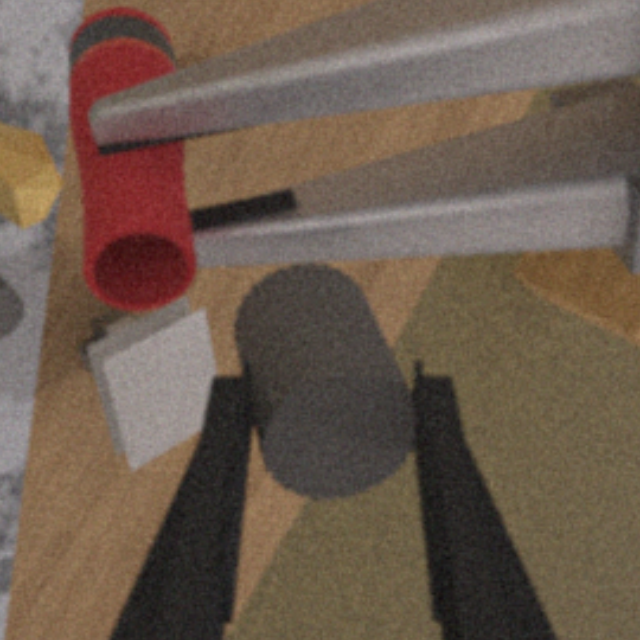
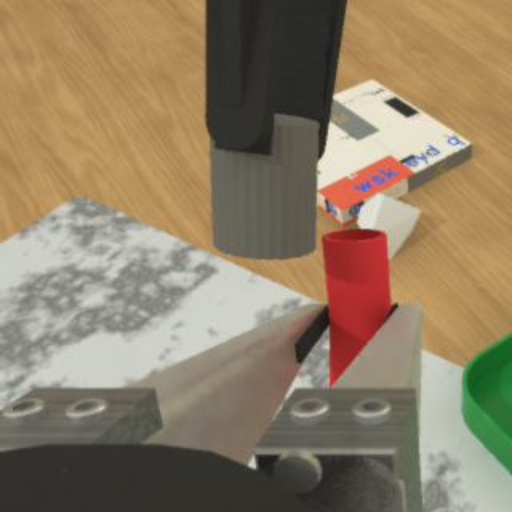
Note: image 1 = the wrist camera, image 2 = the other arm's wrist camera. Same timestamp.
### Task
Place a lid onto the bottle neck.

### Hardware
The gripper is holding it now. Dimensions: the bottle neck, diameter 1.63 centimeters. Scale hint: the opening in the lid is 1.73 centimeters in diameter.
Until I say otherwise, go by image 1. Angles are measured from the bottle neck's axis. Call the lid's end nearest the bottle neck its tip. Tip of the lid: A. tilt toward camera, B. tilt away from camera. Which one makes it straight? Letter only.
A
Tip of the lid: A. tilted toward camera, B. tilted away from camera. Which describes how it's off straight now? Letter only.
B
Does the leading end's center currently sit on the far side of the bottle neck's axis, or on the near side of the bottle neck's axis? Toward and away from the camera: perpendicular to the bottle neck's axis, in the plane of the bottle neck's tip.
far side
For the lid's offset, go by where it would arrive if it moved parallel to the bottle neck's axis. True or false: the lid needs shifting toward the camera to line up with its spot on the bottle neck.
True
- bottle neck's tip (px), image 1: (141, 270)
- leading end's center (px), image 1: (301, 321)
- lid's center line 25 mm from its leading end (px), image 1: (338, 425)
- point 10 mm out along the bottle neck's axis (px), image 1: (145, 315)
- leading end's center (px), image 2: (265, 245)
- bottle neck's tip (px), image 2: (354, 235)
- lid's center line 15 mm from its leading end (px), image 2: (265, 178)
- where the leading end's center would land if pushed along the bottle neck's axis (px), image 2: (267, 255)
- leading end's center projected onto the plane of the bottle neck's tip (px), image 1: (298, 311)
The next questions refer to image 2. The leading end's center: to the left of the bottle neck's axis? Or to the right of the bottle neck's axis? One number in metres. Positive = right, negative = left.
-0.0205
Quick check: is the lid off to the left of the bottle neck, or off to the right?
It's off to the left.
